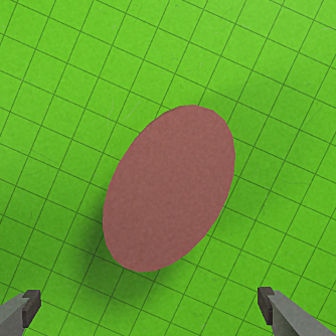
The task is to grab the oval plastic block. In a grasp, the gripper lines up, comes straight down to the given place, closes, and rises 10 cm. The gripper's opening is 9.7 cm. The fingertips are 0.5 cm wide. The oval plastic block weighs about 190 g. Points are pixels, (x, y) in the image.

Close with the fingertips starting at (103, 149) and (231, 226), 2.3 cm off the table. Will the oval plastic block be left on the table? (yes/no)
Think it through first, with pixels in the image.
Way in: clear.
The fingers overlap it by 1.1 cm from their tips.
Width at the pads: 6.9 cm
Once gripped, the pads press on it head-on.
Weight: about 190 g
Center of mass: (168, 183), 0.2 cm horizontally from the middle of where it's gripped
The pads can hold that.
Answer: no
